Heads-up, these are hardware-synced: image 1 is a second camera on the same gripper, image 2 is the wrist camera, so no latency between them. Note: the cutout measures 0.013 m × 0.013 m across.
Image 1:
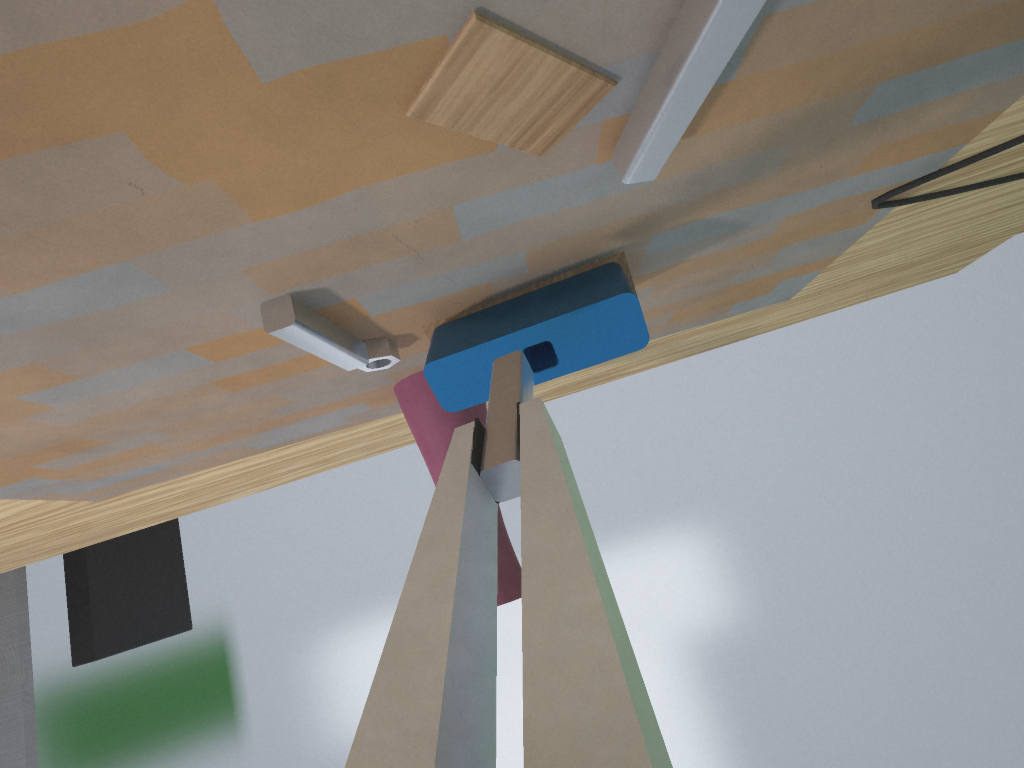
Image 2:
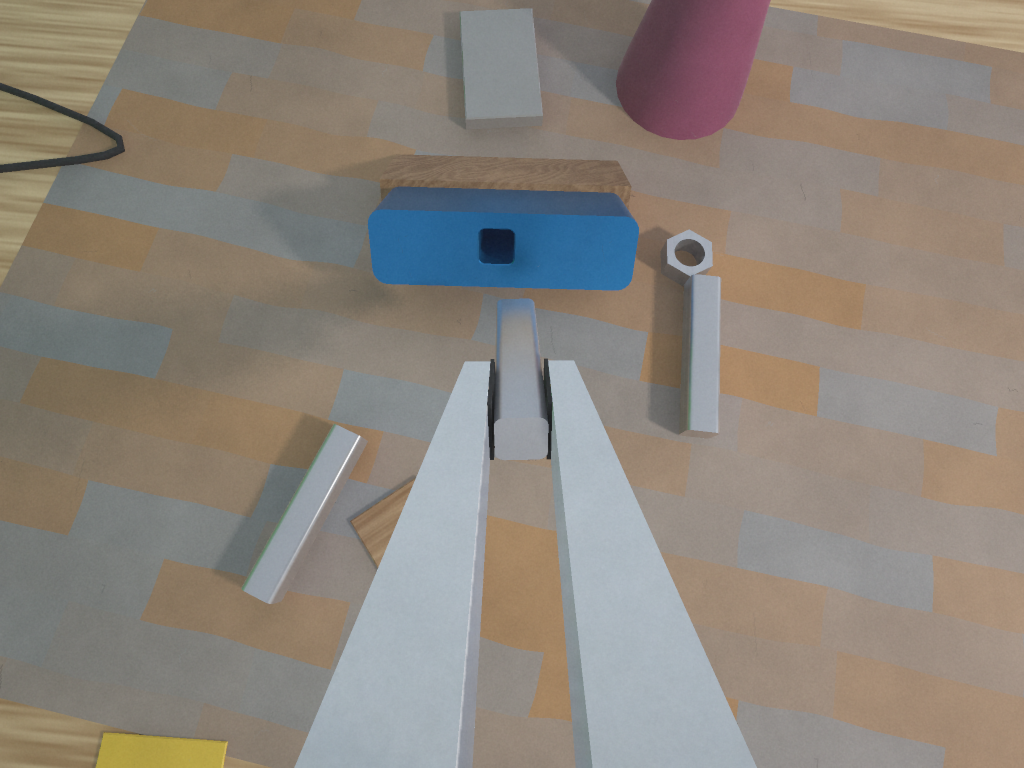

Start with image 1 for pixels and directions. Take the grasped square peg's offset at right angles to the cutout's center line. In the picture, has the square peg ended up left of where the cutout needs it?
Yes

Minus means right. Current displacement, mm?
11.6 mm

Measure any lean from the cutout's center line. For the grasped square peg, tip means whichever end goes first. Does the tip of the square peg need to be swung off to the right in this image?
No.

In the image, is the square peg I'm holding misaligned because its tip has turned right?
Yes

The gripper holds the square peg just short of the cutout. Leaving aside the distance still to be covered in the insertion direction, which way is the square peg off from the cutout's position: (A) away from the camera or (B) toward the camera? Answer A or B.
B

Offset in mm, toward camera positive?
11.6 mm

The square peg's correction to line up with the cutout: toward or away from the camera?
Away

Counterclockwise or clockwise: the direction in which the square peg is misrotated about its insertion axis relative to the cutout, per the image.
counterclockwise

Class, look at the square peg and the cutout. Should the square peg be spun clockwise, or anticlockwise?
clockwise
